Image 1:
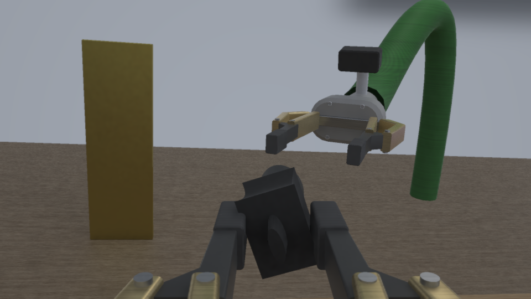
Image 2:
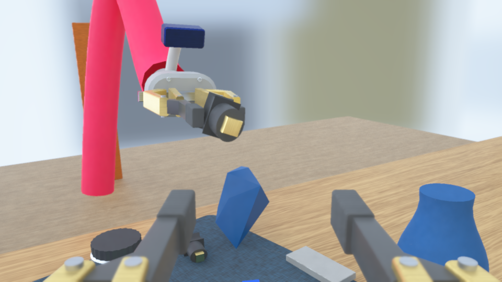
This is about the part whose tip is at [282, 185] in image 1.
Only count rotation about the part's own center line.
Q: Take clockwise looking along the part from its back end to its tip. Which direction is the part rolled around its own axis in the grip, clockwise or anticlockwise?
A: Anticlockwise
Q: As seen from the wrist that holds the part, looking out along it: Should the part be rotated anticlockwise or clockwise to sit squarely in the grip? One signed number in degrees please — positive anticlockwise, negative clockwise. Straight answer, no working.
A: -18
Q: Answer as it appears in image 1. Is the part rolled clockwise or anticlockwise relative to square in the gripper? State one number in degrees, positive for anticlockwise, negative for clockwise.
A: 18
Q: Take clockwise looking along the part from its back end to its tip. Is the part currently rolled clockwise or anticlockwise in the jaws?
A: Anticlockwise
